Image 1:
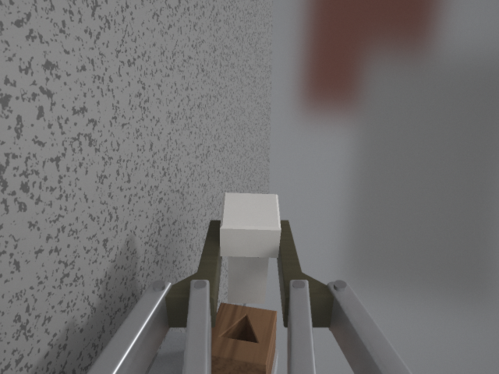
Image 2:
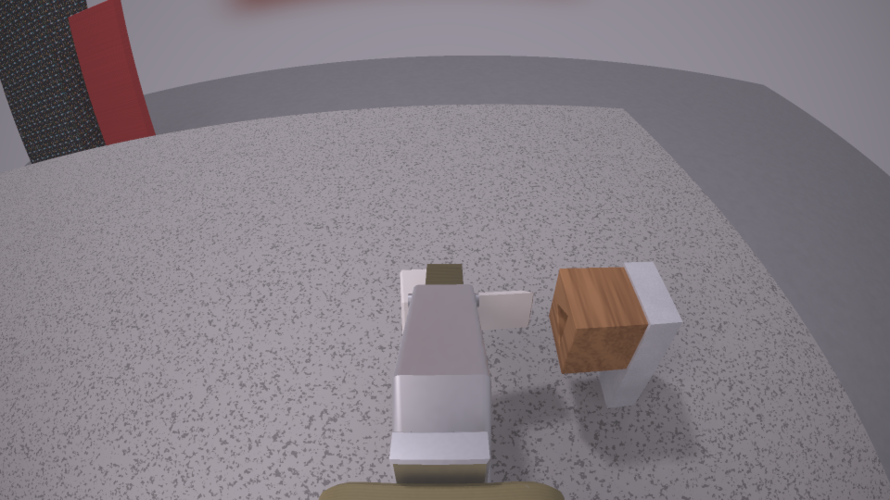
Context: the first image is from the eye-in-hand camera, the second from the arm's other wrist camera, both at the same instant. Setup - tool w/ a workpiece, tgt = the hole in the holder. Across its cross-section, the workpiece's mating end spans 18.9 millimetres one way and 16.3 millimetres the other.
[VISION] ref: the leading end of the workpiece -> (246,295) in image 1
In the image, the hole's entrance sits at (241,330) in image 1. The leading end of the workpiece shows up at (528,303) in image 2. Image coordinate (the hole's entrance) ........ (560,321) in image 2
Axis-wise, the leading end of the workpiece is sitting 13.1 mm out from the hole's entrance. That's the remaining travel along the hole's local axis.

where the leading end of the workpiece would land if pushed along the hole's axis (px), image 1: (246,314)
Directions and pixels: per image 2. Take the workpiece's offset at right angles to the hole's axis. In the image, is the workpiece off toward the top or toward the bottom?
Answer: Top
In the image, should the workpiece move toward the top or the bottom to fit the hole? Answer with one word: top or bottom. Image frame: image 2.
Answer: bottom
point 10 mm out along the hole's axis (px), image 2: (538,322)
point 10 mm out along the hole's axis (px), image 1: (241,316)
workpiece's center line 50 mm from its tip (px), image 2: (418,309)
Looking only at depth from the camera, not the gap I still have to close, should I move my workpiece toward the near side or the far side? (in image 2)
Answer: Toward the near side.
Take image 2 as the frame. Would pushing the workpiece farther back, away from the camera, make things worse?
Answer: Yes
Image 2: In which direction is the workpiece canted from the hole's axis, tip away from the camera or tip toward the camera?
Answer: away
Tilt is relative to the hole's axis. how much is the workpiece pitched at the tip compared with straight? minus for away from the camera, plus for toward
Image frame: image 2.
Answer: -7°
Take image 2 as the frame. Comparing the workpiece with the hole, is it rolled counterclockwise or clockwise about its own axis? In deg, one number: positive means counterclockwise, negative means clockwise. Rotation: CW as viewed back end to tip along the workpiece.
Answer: 12
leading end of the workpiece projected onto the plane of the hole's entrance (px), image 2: (556,302)
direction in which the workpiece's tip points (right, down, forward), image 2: [0.99, -0.03, 0.12]
